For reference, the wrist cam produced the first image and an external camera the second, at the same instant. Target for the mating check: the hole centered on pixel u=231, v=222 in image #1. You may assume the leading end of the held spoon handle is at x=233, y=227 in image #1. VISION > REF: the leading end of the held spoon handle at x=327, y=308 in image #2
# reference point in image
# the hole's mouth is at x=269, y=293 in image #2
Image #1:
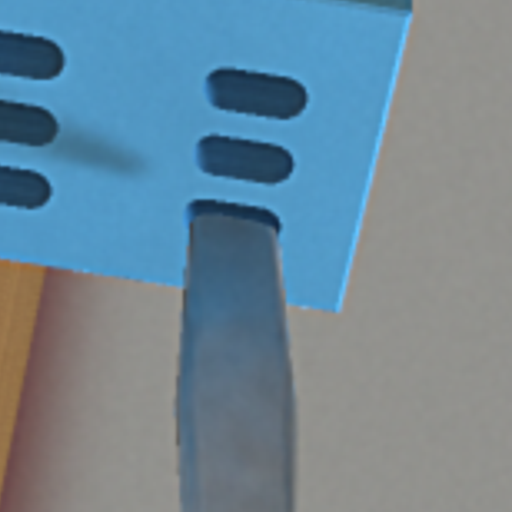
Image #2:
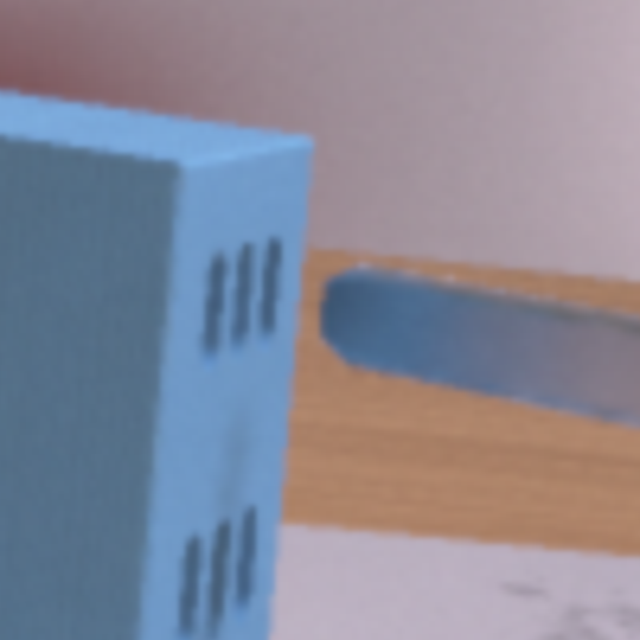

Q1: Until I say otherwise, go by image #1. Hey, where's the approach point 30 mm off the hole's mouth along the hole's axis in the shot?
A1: x=216, y=360

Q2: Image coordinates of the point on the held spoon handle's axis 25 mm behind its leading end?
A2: x=234, y=290

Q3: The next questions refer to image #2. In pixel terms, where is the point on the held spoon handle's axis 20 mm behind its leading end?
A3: x=484, y=340

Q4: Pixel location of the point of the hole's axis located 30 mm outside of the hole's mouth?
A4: x=532, y=338

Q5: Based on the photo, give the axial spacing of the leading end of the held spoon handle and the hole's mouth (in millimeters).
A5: 8.3

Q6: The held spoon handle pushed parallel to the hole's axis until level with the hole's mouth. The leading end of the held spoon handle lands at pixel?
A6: x=256, y=296

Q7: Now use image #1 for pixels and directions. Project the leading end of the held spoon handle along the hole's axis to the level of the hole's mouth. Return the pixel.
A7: x=237, y=193

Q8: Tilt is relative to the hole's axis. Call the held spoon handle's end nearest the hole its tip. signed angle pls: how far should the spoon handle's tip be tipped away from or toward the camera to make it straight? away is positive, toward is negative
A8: -17.4°

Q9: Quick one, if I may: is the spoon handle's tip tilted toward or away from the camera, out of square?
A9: Away

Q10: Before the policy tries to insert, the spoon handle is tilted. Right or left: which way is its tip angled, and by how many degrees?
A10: Left, 2.1 degrees

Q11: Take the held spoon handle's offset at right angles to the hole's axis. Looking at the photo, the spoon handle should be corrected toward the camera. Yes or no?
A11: No

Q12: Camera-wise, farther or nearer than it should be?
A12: Nearer
